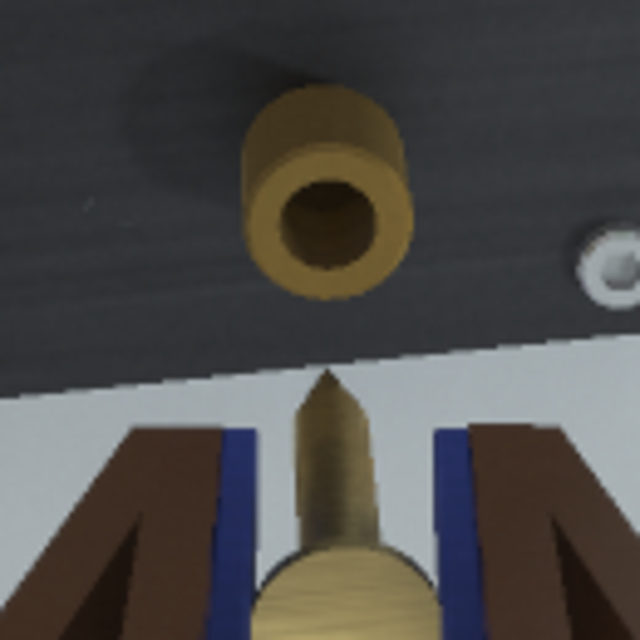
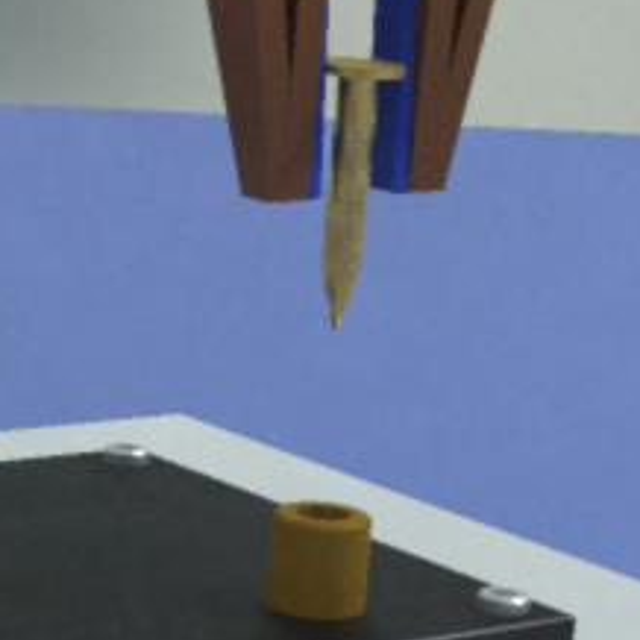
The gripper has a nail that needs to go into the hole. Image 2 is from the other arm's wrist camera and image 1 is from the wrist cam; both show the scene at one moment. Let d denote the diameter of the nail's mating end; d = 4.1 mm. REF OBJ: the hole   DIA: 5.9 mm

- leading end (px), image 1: (326, 375)
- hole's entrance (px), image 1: (328, 224)
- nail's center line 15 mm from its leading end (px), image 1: (337, 510)
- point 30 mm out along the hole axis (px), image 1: (349, 463)
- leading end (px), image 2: (335, 328)
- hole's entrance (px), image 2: (323, 512)
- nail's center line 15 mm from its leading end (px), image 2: (349, 179)
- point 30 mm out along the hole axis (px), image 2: (349, 222)
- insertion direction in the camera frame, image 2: [-0.07, 0.95, 0.31]
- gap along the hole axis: 19 mm
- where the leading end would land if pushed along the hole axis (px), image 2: (318, 514)
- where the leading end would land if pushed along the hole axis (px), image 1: (315, 229)
